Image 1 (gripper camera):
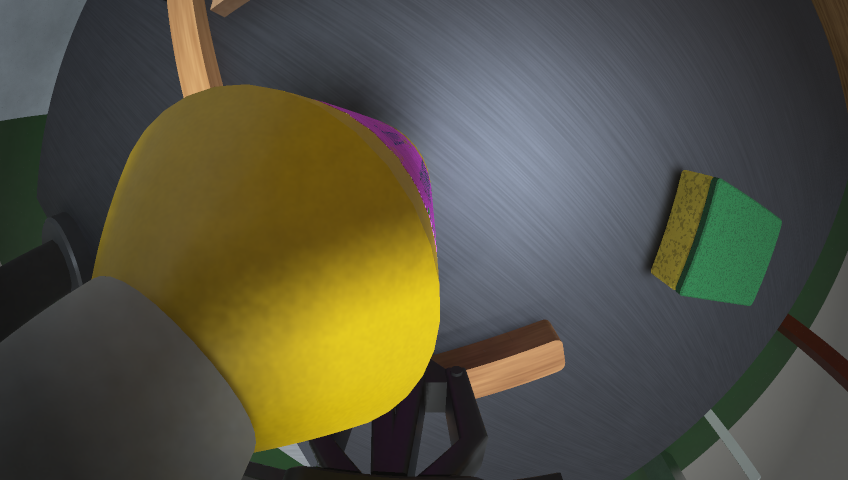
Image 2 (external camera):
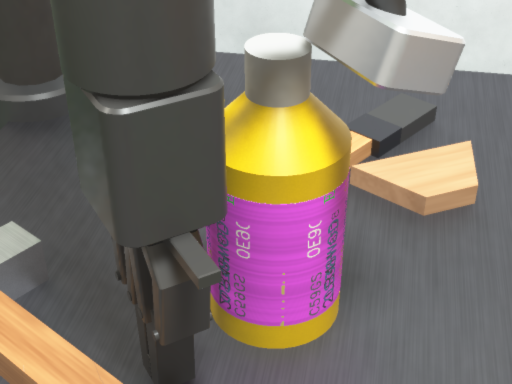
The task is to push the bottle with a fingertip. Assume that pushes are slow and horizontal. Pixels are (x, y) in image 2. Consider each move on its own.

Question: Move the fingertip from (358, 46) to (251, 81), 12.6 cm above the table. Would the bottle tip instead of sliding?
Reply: Yes

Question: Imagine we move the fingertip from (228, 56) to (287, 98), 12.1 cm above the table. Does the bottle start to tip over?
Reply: Yes.
